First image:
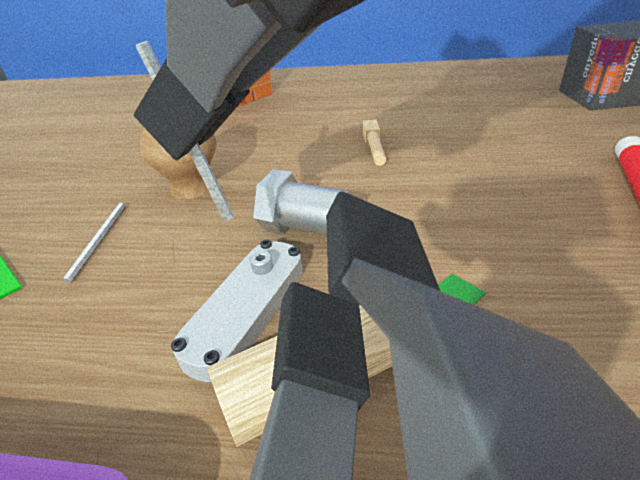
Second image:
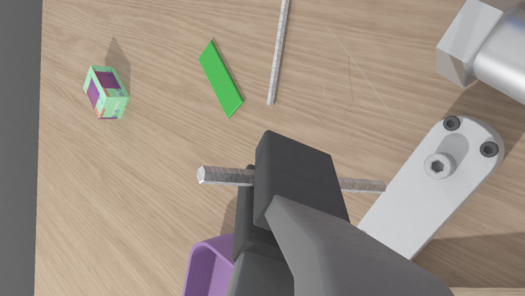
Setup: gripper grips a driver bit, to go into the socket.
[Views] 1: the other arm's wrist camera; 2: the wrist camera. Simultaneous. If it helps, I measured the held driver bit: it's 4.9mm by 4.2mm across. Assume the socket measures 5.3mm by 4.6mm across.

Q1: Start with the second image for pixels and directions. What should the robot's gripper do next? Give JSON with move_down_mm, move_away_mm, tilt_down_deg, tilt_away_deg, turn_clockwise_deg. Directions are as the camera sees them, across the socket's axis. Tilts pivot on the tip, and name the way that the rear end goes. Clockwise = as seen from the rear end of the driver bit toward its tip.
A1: {"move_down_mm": -1.2, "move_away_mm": -10.8, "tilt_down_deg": 13, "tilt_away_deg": -8, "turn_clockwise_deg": 0}
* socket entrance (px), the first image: [260, 257]
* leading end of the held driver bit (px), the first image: [228, 218]
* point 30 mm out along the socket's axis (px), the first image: [249, 206]
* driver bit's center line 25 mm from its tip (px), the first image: [203, 167]
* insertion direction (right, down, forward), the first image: [0.08, 0.78, 0.62]
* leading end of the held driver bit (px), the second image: [381, 187]
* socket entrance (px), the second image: [436, 166]
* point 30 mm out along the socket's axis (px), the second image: [406, 176]
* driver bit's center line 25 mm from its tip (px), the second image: [333, 183]
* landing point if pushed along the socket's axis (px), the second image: [413, 177]
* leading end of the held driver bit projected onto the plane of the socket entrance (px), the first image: [241, 267]

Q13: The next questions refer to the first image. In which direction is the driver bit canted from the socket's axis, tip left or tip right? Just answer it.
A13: right

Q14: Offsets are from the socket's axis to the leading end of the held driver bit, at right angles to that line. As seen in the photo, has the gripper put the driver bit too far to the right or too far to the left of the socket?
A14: It has put it too far to the left.
